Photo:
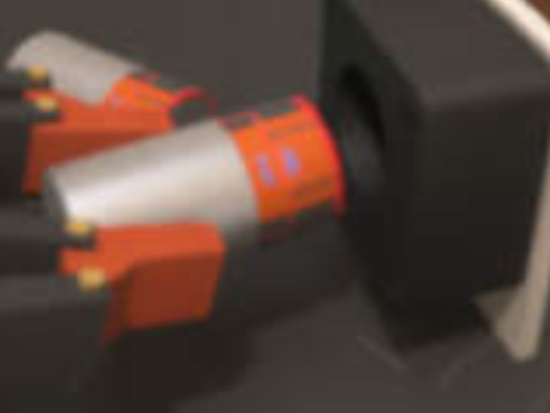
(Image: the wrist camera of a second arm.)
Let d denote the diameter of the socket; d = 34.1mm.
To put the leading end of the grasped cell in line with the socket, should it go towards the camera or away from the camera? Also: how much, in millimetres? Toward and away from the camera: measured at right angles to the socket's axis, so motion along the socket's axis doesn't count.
Unclear from this view: somewhere between 12.0 mm towards and 0.0 mm. A closer look or another angle would help.
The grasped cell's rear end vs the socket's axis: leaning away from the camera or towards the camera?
towards
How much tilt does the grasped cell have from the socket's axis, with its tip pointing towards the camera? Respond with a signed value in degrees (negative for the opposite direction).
-6
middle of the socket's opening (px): x=359, y=130
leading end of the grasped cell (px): x=310, y=159
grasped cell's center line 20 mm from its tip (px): x=236, y=184
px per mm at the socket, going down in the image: 4.0
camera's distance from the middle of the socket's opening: 25.8 cm
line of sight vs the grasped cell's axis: 67 deg
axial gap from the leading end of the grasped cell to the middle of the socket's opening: 13.2 mm
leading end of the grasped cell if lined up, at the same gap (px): x=310, y=138
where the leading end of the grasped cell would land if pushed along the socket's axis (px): x=359, y=150
